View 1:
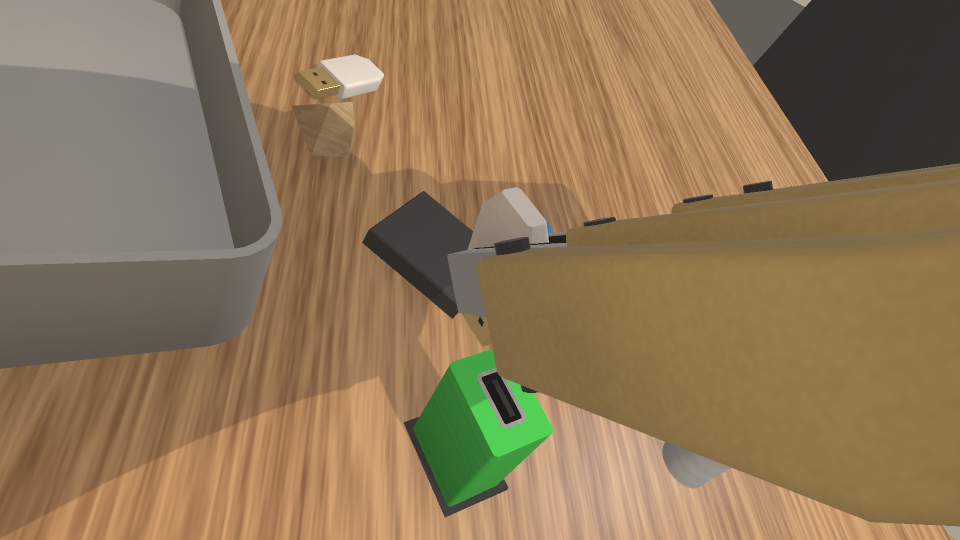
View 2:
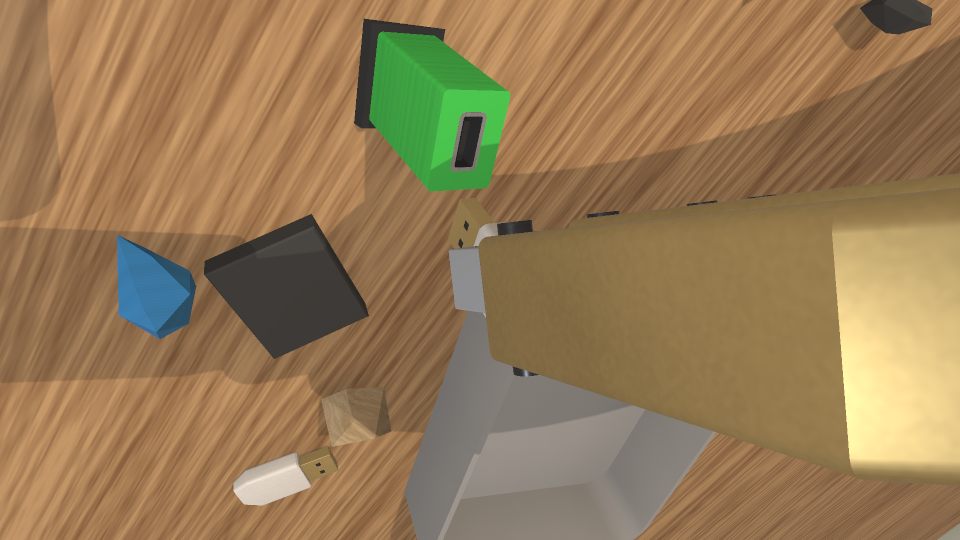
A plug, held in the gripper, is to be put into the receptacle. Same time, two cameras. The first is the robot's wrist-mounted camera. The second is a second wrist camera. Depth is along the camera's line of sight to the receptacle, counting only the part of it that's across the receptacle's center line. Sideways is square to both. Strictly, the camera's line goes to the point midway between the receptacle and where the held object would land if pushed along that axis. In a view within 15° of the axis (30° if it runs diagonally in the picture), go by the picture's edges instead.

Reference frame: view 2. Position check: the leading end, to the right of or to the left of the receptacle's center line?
left
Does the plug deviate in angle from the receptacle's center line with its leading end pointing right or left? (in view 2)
right
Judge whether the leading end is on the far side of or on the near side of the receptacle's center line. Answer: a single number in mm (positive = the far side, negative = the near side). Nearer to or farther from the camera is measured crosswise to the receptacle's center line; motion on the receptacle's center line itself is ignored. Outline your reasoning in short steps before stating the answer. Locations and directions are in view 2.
View 2: leading end at (461, 218), receptacle at (468, 142)
View 1: leading end at (477, 325), receptacle at (501, 397)
Let g be the gap along the axis, d the offset away from view 2's camera, and s the offset to the right in view 2
s ≈ -13.0 mm
In view 2 it looks 10.7 mm out along the axis: 0.62 g + 0.78 d + 0.06 s = 10.7
In view 1 it looks 9.5 mm out along the axis: 0.53 g - 0.31 d - 0.79 s = 9.5
Solving: g = 4.9 mm, d = 10.8 mm
Final answer: 10.8
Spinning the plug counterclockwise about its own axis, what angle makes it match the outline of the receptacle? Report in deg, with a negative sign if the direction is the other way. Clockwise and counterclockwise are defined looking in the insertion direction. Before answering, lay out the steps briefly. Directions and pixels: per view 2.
Across its leading end, its midline runs from (453, 219) to (469, 217)
Matched to the receptacle, that would run from (453, 219) to (469, 217)
So it's rolled about 0°
Final answer: 0
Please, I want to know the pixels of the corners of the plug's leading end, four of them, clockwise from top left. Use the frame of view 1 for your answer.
(458, 309), (474, 304), (498, 342), (482, 347)
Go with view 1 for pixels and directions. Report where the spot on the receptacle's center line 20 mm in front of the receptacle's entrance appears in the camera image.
(533, 357)
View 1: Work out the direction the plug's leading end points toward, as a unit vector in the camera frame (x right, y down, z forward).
[-0.24, 0.67, 0.70]
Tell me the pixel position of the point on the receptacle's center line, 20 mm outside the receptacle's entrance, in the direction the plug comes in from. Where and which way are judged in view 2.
(513, 185)
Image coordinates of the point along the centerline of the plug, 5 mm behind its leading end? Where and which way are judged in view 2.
(470, 231)
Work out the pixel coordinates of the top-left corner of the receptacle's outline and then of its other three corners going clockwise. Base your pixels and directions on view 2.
(464, 116), (483, 116), (472, 166), (453, 167)
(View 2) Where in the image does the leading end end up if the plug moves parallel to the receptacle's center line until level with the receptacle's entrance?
(452, 207)
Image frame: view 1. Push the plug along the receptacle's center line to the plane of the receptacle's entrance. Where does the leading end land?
(471, 335)
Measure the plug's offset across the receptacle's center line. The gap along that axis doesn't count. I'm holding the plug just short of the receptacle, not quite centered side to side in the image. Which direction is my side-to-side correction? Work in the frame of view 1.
Rightward.
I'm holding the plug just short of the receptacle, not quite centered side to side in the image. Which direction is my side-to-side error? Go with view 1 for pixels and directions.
Leftward.
